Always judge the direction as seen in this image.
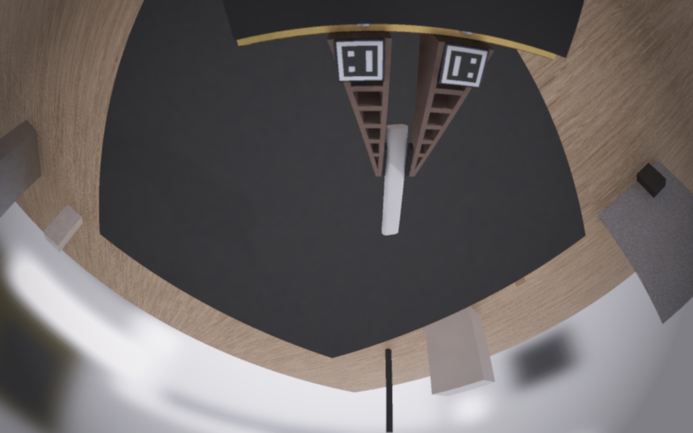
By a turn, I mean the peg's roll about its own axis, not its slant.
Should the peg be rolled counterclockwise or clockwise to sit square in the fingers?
Clockwise
